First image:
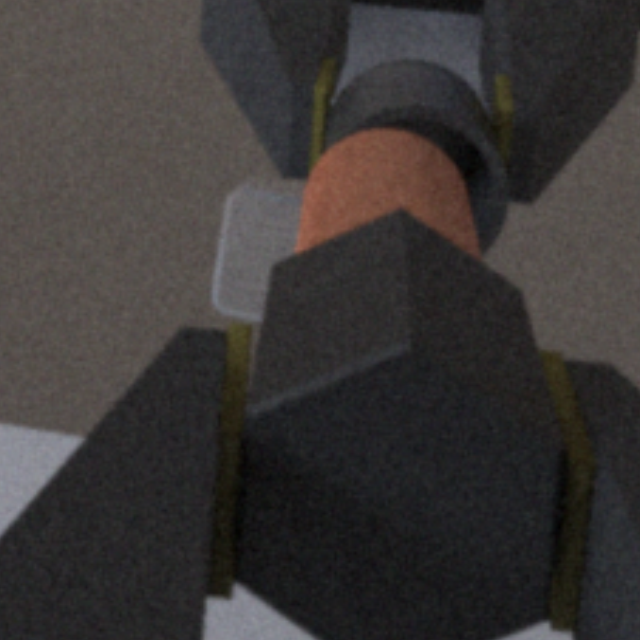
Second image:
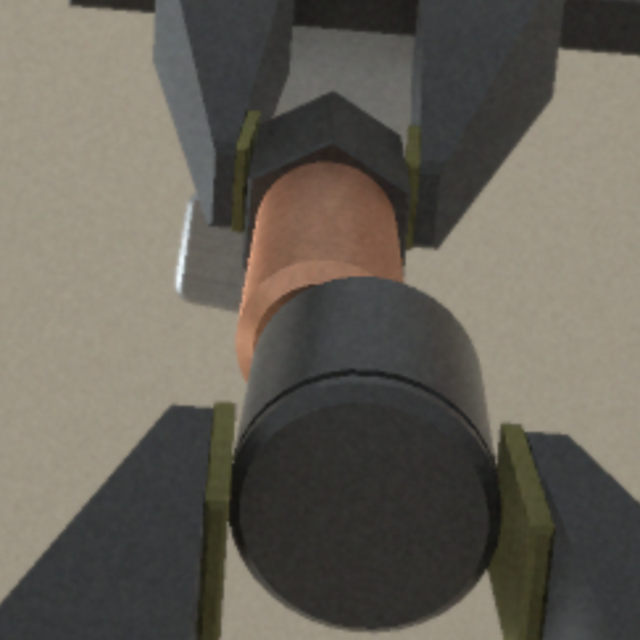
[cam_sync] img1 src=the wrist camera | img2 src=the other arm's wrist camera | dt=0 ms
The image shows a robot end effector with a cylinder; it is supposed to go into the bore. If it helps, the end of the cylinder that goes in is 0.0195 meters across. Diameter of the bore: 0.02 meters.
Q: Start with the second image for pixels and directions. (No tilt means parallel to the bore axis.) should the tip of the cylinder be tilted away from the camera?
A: yes
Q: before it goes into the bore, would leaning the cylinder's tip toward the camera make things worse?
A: yes
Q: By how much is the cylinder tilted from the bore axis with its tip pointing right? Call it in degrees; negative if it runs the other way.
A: 1.5
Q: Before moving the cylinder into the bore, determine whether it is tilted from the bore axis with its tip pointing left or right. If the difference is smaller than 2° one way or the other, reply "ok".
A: ok
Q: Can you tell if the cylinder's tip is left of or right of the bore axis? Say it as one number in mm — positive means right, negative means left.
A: -4.5
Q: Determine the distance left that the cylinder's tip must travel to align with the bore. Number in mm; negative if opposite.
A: -4.5
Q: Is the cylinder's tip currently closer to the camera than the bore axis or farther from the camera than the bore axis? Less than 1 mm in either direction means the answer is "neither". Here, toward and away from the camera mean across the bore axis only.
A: Farther
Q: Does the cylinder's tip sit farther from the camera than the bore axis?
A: Yes
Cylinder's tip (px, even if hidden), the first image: [385, 205]
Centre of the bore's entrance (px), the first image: [416, 194]
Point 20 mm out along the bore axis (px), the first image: [424, 255]
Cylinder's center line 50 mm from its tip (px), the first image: [391, 373]
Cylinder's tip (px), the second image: [323, 351]
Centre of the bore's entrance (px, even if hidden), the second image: [365, 385]
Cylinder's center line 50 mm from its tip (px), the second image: [326, 216]
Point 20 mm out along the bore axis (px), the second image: [366, 304]
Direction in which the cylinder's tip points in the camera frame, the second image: [-0.08, 0.13, -0.99]
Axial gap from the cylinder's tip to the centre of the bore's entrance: 12.2 mm
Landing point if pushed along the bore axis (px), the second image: [318, 405]
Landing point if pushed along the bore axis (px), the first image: [382, 171]
